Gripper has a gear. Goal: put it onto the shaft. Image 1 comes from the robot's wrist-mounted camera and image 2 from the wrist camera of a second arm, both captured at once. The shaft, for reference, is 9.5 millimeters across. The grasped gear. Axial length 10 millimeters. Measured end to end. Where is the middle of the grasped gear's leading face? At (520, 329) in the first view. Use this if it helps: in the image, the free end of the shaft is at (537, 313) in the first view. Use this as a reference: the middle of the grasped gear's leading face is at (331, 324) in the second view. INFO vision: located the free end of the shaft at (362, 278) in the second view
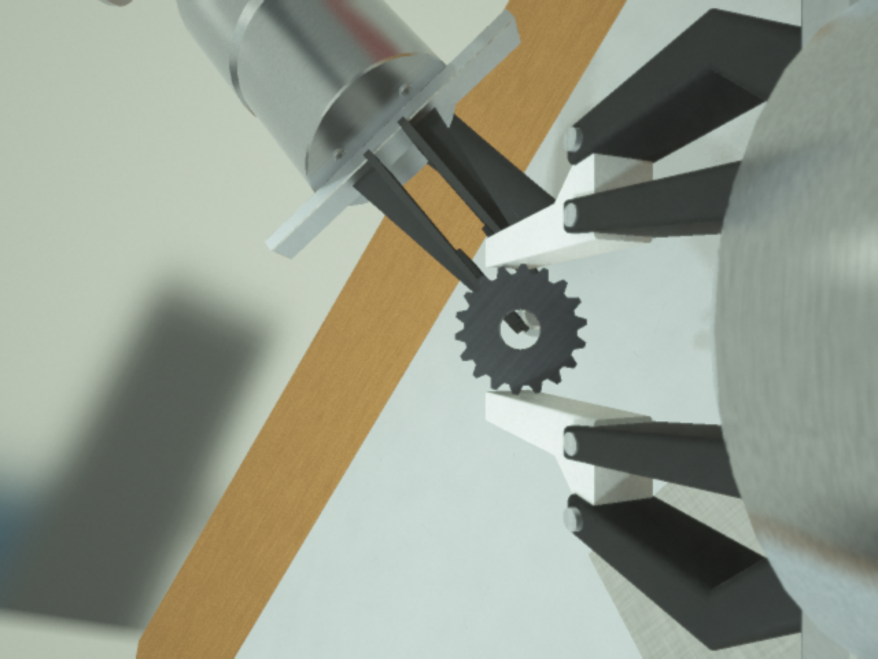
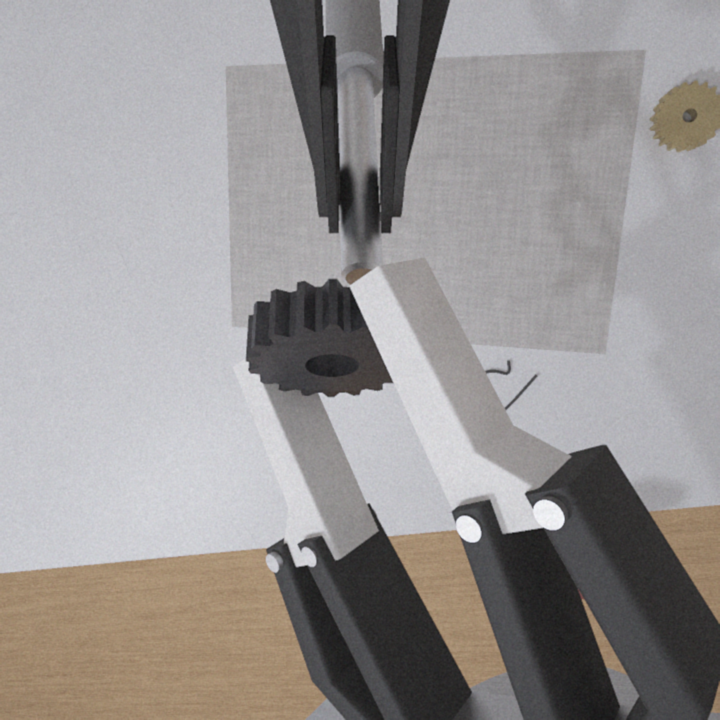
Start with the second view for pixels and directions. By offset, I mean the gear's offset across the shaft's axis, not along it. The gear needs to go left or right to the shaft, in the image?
Right
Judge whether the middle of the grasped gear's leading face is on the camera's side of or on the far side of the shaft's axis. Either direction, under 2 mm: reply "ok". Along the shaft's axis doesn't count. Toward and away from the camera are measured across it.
ok
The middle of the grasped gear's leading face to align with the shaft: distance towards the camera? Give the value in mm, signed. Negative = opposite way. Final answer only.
+0.5
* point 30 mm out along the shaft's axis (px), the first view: (539, 310)
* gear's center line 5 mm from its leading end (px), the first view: (519, 329)
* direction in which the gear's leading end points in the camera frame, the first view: [0.17, 0.00, 0.98]
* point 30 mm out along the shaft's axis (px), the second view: (367, 404)
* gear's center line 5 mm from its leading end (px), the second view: (331, 345)
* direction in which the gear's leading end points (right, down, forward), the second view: [-0.03, -0.90, 0.43]
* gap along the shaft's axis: 11.3 mm
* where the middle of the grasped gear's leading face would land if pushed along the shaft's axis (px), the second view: (331, 280)
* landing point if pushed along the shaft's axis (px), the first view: (520, 329)
